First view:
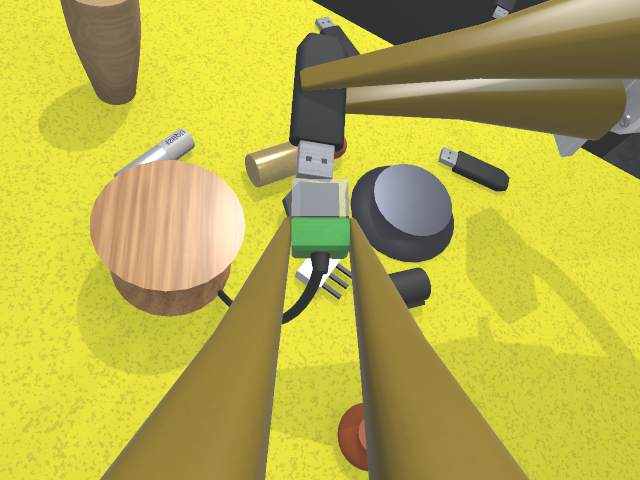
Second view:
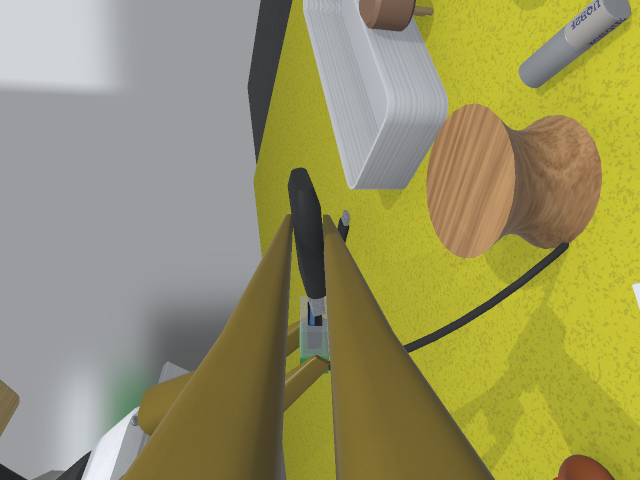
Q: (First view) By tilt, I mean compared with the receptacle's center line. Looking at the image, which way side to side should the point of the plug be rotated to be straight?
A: Right

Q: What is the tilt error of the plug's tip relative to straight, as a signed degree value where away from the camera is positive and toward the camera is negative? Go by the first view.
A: +6°

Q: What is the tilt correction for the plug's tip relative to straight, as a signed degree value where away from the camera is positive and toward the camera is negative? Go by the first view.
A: -6°

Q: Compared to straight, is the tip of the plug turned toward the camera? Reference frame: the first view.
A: No

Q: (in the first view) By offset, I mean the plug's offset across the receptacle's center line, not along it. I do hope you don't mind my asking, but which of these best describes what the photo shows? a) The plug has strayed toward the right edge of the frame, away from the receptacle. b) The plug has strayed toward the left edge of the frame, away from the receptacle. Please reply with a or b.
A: b

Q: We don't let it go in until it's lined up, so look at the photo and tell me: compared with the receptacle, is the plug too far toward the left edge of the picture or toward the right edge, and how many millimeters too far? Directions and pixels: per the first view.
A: Toward the left edge, 2 mm

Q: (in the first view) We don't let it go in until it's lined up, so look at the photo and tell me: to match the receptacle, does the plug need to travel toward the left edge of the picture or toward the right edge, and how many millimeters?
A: Toward the right edge, 2 mm
